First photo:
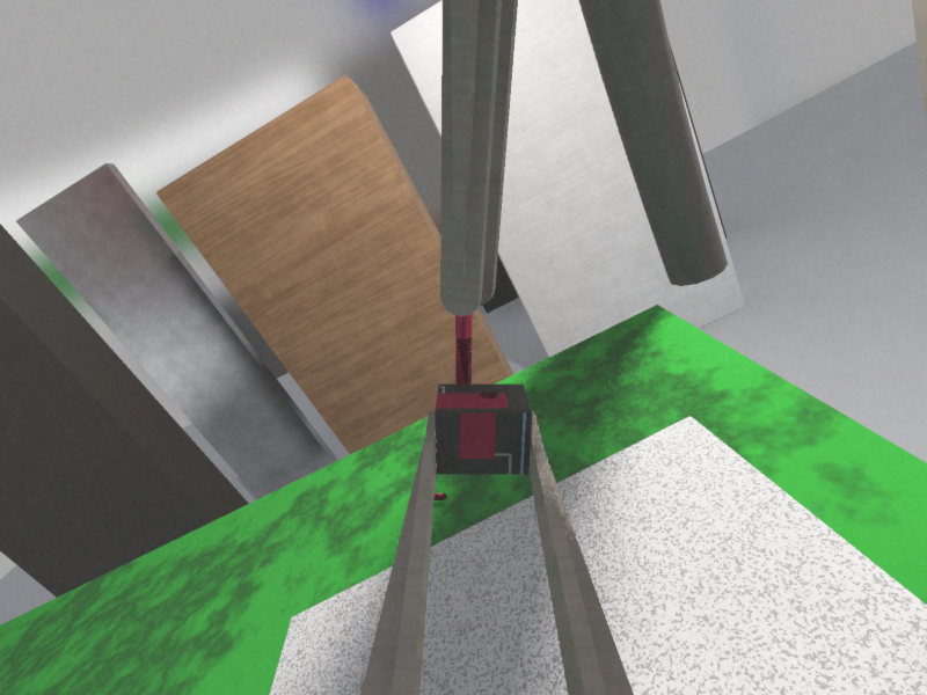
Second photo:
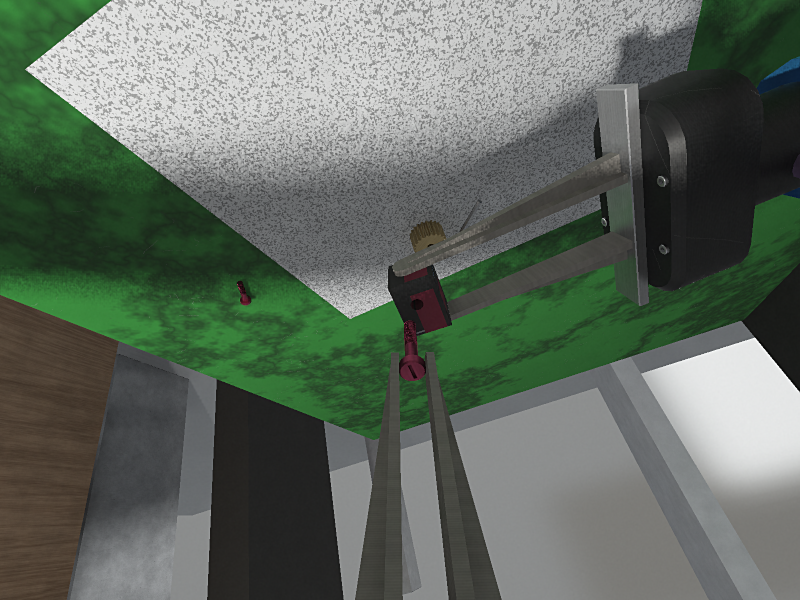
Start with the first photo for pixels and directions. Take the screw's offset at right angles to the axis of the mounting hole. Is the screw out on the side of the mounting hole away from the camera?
Yes
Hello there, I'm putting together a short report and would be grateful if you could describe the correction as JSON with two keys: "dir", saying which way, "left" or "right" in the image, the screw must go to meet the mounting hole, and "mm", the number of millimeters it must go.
{"dir": "right", "mm": 9.1}
